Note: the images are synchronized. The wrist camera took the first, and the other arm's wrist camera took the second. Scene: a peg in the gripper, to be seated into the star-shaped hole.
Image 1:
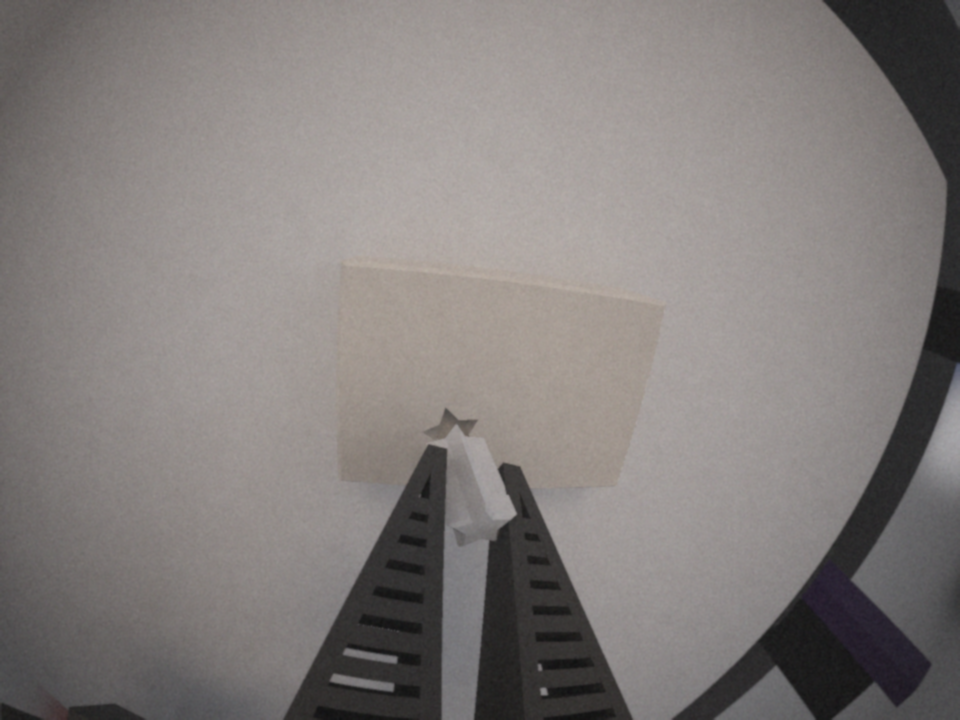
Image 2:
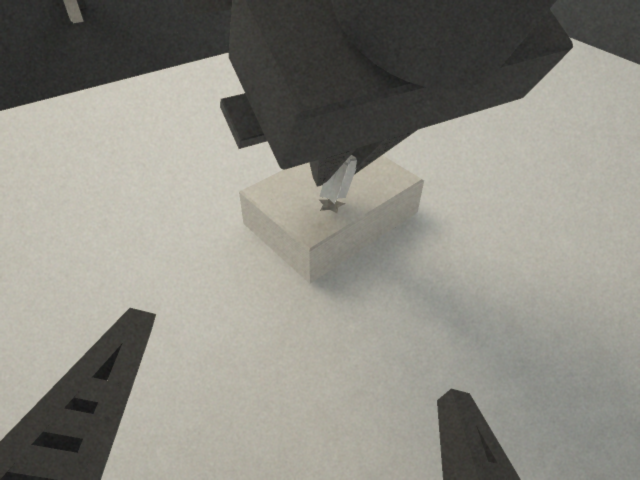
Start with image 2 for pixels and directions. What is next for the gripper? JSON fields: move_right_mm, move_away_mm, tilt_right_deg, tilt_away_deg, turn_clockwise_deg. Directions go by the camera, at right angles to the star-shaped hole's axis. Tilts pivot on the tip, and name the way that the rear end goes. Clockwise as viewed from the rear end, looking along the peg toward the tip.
{"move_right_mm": 0.0, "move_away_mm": 0.0, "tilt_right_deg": -12, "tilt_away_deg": 1, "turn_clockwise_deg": -13}
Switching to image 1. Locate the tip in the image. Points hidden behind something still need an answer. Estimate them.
(454, 446)
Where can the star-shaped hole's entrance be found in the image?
(452, 433)
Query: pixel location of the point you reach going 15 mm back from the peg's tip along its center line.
(467, 486)
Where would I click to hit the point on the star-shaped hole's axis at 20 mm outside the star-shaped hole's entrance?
(459, 474)
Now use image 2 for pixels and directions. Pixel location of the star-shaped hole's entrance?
(331, 204)
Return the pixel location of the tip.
(331, 195)
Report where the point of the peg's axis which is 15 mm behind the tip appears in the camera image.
(338, 174)
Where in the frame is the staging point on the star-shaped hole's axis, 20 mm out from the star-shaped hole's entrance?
(332, 176)
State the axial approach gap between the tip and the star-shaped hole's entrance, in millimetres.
7
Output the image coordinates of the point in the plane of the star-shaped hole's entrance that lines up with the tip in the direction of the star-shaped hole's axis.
(331, 204)
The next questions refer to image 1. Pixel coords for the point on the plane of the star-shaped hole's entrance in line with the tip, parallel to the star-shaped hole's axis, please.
(451, 433)
